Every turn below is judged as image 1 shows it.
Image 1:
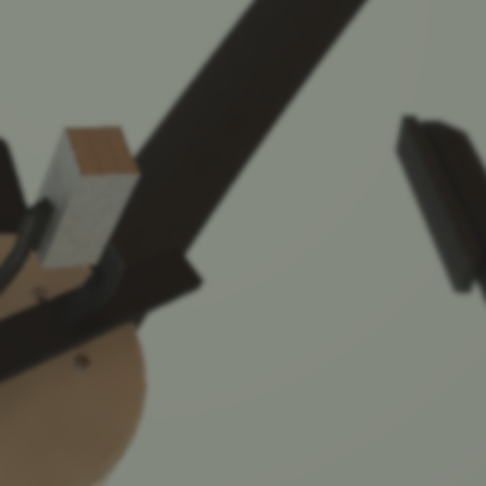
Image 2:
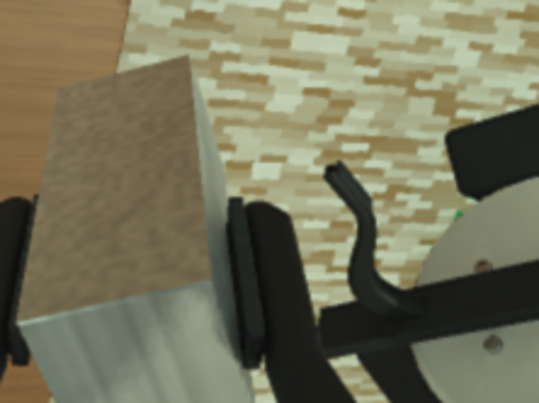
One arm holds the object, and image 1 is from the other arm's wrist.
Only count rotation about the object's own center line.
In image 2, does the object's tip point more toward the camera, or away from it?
Away
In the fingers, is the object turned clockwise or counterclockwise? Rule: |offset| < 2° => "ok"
Clockwise
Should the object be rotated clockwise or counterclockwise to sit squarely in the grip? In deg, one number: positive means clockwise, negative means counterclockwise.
-17
